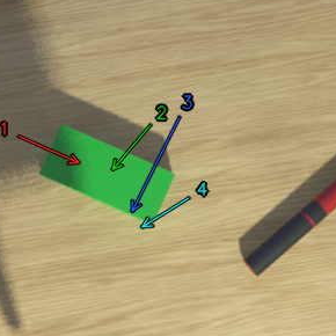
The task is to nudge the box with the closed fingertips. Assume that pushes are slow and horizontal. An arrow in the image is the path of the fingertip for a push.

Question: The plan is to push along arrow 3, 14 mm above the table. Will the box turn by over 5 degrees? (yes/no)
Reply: yes
